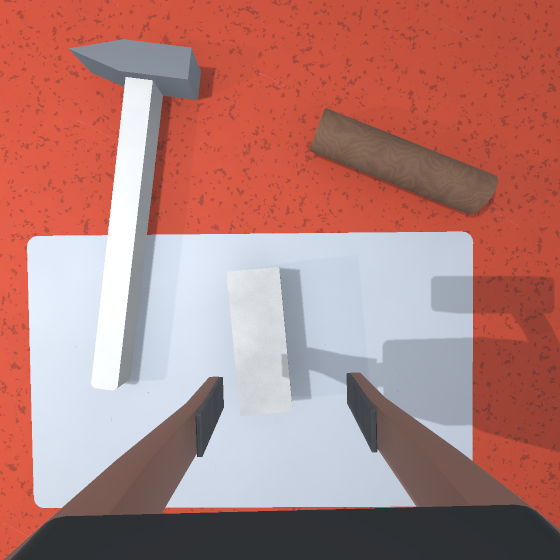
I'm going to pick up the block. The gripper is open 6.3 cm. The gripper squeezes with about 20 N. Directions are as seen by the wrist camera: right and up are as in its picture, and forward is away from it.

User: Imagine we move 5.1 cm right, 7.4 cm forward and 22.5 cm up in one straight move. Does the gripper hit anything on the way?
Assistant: No.

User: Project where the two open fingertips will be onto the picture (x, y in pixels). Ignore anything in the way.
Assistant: (307, 67) and (387, 64)

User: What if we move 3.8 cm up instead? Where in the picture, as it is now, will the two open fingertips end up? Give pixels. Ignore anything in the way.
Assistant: (223, 318) and (346, 314)

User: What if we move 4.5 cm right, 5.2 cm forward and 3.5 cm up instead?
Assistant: (302, 311) and (391, 308)
